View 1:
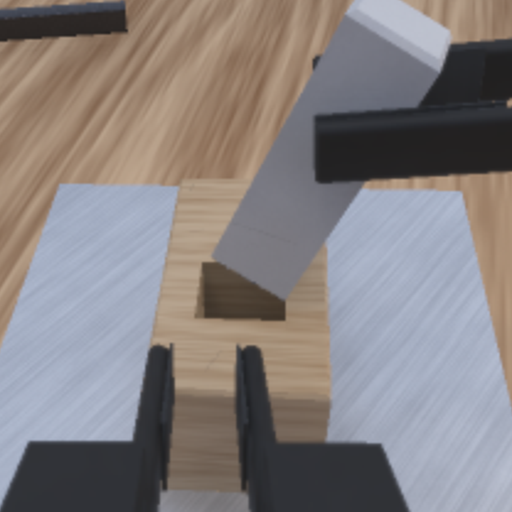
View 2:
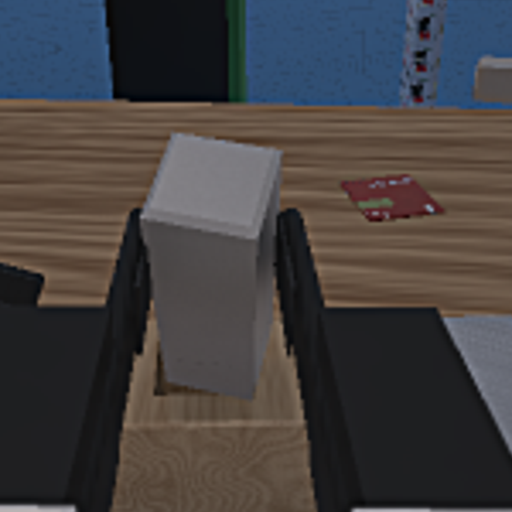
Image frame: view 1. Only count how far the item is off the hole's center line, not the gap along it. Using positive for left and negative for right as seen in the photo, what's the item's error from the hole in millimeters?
-3.1 mm
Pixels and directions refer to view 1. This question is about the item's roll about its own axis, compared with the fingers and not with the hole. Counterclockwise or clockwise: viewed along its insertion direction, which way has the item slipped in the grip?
It has slipped clockwise in the grip.
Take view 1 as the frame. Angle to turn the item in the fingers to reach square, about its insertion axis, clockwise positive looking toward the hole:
-14.2°
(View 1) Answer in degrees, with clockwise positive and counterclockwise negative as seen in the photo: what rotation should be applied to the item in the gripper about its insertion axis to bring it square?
-14.2°
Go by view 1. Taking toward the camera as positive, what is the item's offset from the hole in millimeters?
-4.2 mm
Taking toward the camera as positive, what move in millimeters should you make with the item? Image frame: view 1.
4.2 mm
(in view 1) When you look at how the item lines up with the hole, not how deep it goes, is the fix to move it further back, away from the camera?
No
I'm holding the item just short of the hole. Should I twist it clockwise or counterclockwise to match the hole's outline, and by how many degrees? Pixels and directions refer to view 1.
Counterclockwise, 15.1 degrees.
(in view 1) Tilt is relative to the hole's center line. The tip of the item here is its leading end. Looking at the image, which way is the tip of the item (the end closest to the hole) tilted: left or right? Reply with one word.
left
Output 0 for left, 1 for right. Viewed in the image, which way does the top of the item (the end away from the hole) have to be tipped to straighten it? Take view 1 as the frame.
0
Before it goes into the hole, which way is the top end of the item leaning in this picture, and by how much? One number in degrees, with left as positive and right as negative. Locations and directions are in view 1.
-24.9°
